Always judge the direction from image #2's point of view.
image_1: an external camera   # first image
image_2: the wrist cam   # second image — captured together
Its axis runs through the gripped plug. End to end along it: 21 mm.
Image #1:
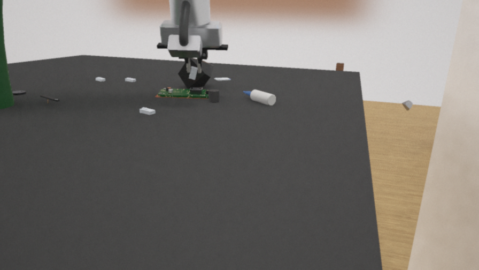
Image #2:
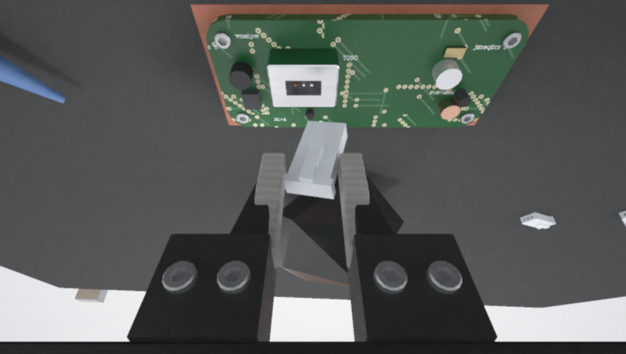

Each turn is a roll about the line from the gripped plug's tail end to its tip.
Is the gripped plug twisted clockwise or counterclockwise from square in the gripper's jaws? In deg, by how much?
counterclockwise, 10.3°
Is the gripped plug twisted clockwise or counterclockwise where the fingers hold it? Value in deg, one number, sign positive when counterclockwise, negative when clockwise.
10.3
